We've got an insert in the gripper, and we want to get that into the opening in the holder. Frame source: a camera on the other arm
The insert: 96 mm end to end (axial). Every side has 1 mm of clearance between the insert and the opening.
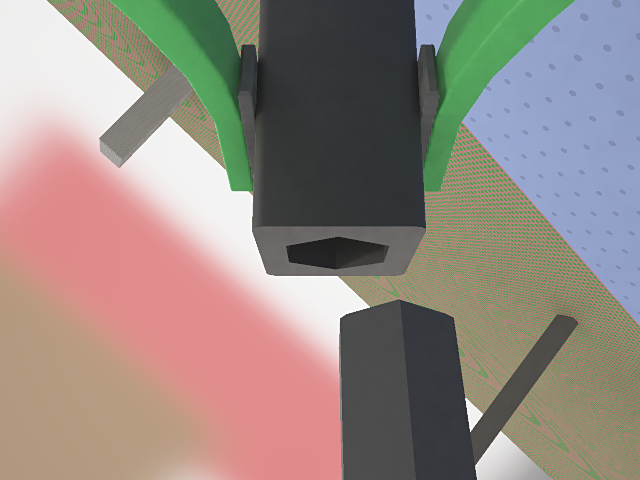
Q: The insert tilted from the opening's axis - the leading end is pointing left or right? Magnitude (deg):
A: 1° left

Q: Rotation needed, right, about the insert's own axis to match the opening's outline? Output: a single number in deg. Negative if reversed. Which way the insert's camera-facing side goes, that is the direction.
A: 0

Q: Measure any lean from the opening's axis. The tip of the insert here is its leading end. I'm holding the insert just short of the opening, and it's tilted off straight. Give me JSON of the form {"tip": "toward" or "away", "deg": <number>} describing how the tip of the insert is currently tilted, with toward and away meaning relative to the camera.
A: {"tip": "away", "deg": 18}

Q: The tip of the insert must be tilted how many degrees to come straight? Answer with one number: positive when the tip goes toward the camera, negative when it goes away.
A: +18°

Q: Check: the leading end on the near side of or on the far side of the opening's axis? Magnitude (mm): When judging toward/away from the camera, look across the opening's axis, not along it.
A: 14.6 mm to the near side
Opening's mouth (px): (337, 254)
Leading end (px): (393, 326)
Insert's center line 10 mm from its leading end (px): (400, 416)
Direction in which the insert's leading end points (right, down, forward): [0.00, -0.82, 0.57]
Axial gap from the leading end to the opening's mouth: 12.7 mm
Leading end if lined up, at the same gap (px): (337, 346)
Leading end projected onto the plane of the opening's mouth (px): (389, 217)
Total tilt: 18°
